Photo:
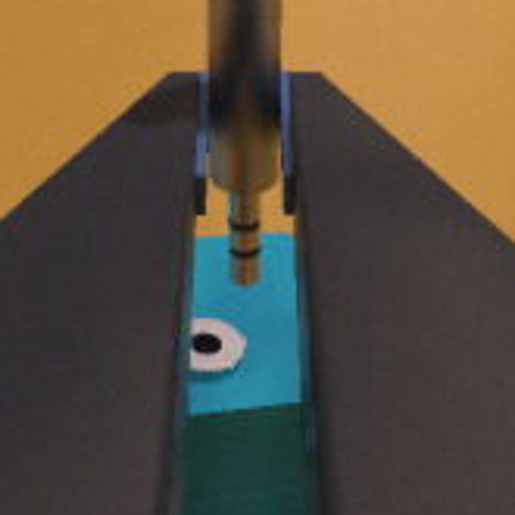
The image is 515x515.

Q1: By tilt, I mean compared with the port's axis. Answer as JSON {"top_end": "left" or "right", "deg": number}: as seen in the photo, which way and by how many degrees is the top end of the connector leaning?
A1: {"top_end": "left", "deg": 5}

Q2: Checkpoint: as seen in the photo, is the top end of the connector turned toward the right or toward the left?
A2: left

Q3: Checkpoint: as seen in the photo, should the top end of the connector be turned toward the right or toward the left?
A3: right

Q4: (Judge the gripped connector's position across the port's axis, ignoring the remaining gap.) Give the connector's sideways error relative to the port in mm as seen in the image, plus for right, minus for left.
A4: +3.7 mm

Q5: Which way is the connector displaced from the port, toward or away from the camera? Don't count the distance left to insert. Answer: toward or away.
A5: toward

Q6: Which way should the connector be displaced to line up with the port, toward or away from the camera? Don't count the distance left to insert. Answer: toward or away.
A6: away
